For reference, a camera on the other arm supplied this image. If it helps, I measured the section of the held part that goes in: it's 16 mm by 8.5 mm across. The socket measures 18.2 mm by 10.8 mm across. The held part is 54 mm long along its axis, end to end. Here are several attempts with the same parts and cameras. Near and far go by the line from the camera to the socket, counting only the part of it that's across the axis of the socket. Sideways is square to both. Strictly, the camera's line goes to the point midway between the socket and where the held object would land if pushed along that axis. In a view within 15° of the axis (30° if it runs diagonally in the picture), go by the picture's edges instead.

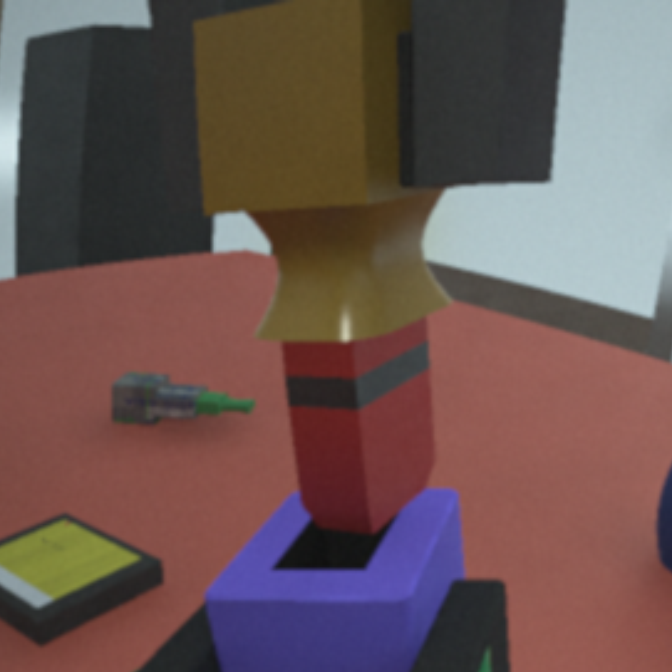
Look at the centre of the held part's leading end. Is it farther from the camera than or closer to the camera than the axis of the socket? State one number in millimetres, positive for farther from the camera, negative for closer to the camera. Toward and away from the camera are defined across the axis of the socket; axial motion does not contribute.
0.7
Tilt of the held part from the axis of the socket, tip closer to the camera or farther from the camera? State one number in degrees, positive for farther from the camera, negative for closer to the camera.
2
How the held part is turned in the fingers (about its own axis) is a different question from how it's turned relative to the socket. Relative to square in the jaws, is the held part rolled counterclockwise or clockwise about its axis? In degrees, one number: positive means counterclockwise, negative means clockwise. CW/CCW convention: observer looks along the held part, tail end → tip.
0

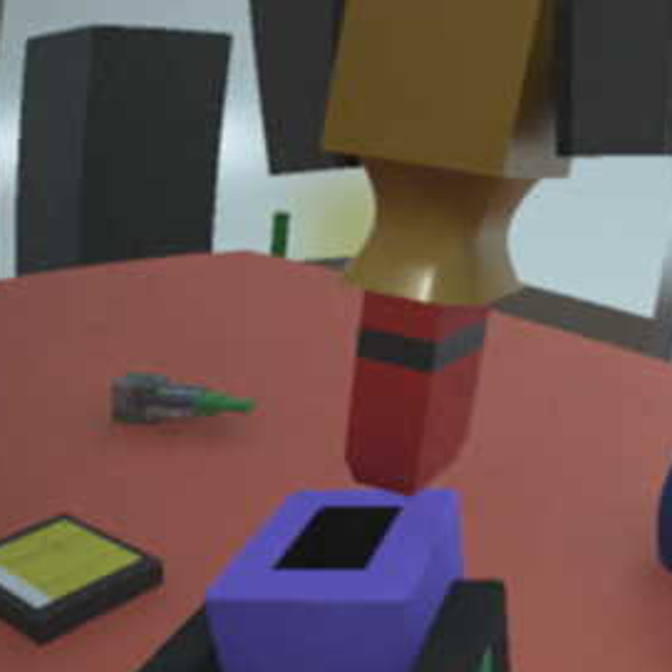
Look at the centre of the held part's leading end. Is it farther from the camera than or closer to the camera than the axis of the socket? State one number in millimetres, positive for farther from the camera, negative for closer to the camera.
1.9
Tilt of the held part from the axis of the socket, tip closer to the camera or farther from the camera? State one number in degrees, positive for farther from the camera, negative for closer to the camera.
4
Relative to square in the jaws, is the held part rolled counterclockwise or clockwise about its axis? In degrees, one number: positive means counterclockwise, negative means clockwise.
0

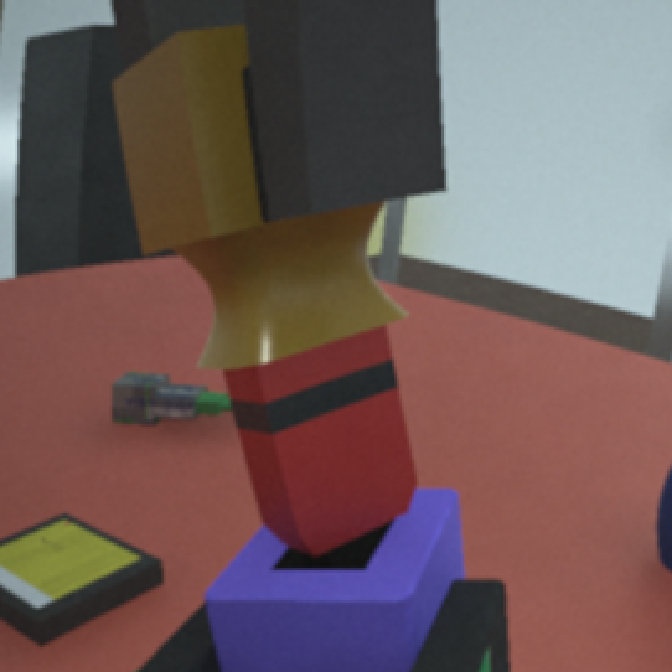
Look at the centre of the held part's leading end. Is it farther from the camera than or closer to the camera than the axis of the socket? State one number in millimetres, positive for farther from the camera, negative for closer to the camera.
-0.5
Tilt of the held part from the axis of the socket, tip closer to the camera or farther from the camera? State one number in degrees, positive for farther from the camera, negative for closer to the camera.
-2
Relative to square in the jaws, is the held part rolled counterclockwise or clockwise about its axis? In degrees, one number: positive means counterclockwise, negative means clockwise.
0

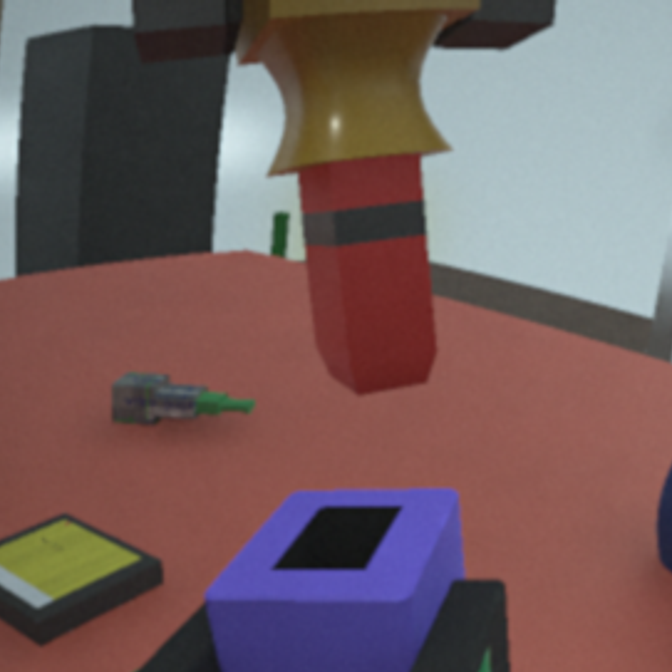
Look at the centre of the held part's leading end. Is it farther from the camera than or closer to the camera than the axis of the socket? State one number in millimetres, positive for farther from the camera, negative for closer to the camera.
-5.4
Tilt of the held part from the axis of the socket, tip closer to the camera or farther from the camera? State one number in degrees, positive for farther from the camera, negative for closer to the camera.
-2

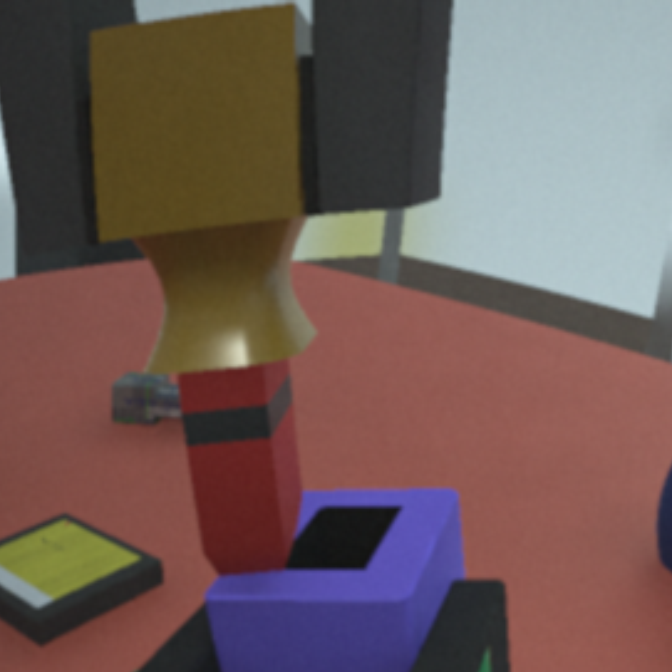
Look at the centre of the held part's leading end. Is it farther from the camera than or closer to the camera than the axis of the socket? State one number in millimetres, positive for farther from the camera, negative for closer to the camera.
-3.5
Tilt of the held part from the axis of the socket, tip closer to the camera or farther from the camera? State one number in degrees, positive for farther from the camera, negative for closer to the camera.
-2
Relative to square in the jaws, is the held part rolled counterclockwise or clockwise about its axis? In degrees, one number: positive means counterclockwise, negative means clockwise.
13

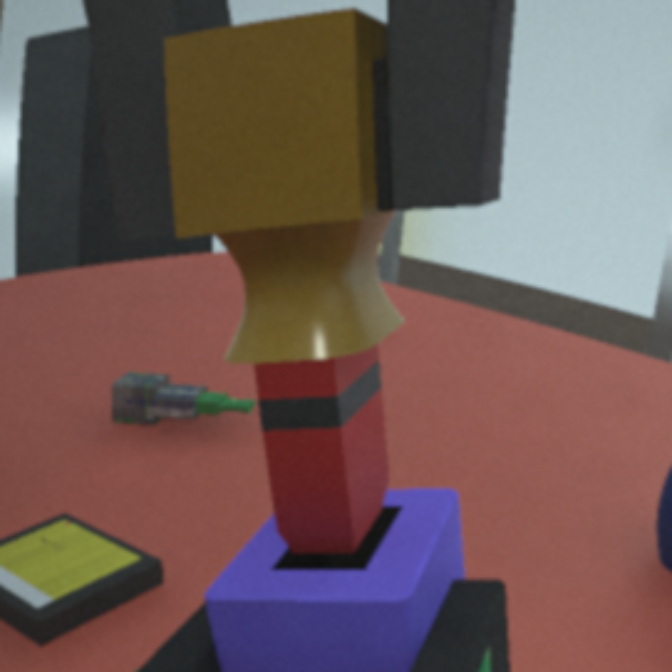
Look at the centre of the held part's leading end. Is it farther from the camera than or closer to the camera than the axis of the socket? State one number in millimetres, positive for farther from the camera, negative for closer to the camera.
0.0
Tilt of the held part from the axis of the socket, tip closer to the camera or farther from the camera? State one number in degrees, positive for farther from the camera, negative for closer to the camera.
0
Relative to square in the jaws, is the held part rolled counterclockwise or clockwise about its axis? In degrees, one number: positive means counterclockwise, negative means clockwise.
0

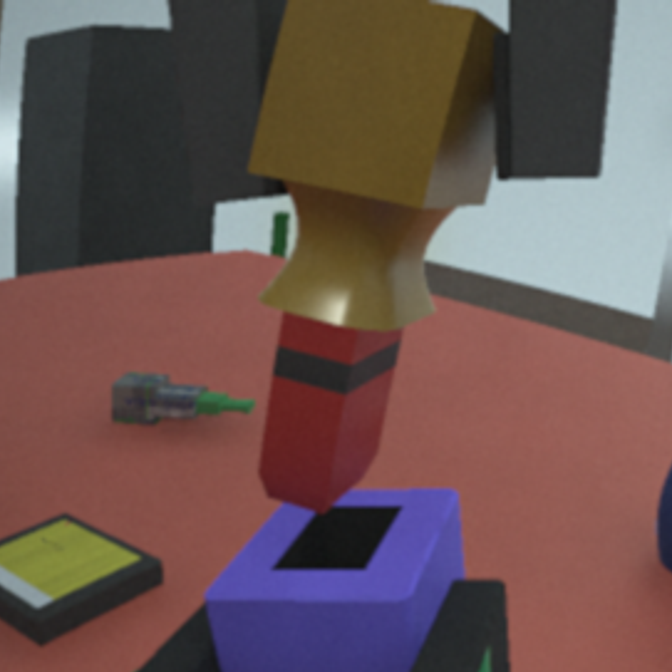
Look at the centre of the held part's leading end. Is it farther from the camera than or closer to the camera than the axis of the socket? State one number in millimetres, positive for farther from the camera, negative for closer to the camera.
5.0
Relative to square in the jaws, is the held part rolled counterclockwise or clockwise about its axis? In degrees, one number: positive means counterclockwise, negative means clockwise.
-5

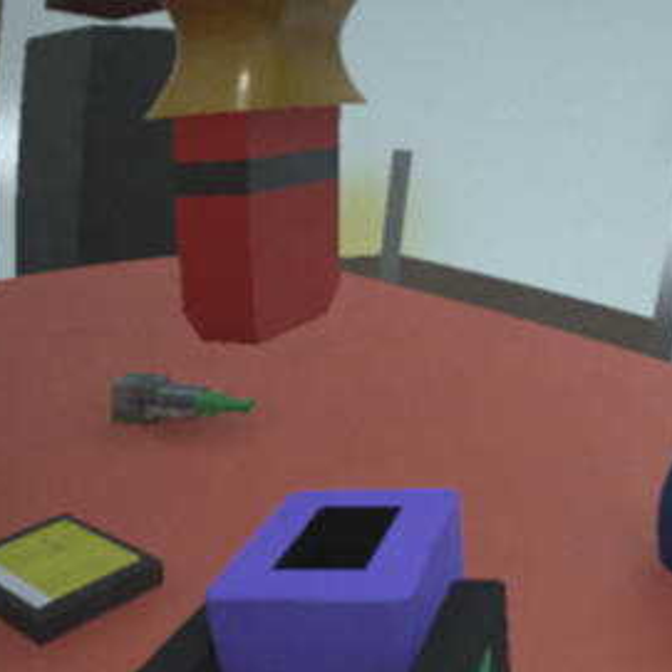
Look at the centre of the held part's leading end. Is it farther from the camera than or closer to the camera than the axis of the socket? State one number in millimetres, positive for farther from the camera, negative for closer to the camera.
-3.2
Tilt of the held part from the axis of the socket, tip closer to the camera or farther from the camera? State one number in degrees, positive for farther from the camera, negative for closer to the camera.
4
